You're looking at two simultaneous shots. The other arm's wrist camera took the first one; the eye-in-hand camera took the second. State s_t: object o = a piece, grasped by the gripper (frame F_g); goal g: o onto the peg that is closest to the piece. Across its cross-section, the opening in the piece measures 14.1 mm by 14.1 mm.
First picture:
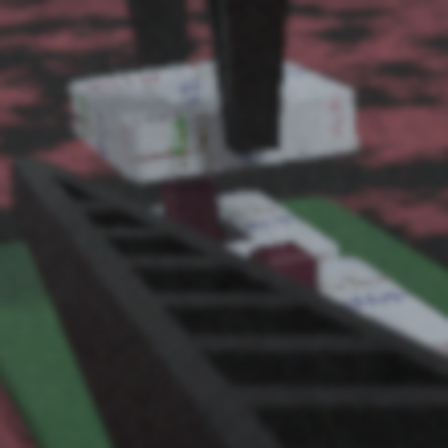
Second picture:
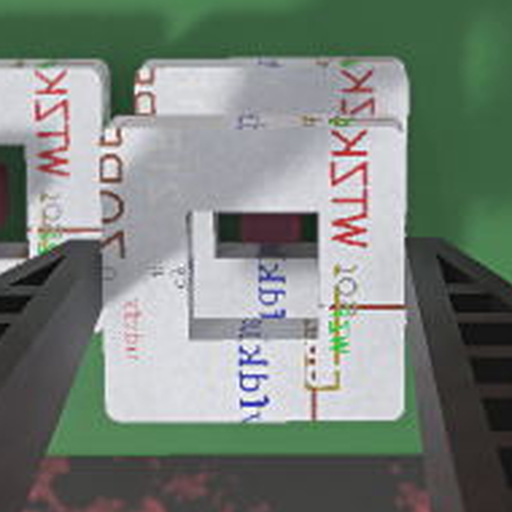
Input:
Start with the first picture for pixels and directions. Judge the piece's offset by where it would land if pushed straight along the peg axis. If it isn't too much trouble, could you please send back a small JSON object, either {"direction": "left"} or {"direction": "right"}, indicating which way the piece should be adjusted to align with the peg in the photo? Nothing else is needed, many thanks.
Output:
{"direction": "left"}
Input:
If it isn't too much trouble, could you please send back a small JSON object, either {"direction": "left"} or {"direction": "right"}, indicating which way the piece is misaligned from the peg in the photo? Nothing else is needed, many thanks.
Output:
{"direction": "right"}
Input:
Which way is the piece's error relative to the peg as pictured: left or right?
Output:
Right
